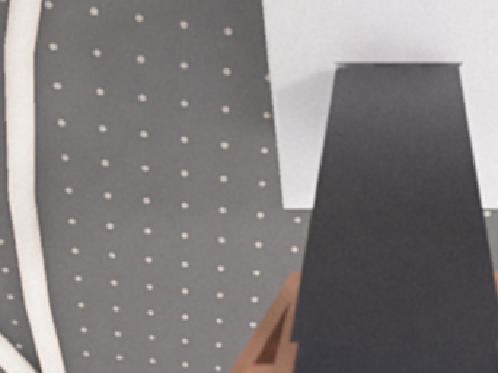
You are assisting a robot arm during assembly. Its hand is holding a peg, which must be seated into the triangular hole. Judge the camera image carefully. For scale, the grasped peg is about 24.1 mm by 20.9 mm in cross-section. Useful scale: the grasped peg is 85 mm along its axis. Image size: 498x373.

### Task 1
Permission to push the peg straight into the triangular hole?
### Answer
Yes. It's lined up and straight, so slide it straight in.
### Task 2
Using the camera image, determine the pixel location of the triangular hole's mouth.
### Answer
[398, 96]
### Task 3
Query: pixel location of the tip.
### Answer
[397, 100]
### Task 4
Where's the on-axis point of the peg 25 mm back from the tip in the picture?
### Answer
[397, 164]
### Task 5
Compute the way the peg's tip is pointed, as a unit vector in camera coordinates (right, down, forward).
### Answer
[0.00, -0.57, 0.82]
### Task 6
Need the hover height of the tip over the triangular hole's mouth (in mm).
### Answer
2.0
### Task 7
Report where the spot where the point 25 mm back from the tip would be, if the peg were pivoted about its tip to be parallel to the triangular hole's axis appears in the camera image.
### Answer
[397, 164]
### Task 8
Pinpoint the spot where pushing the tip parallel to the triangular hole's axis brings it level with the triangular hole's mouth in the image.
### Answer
[397, 96]
